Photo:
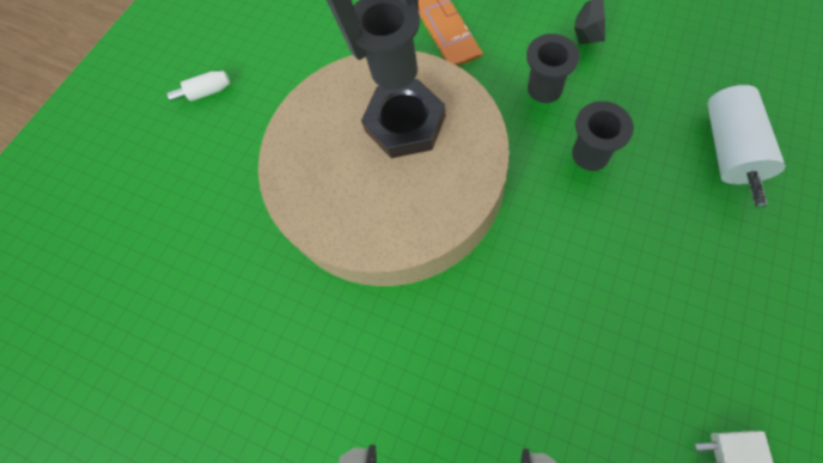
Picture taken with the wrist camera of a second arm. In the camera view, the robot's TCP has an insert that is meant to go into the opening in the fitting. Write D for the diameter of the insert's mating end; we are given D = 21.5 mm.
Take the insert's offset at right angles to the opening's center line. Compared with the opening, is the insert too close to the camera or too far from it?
Too far
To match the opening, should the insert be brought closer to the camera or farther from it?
Closer
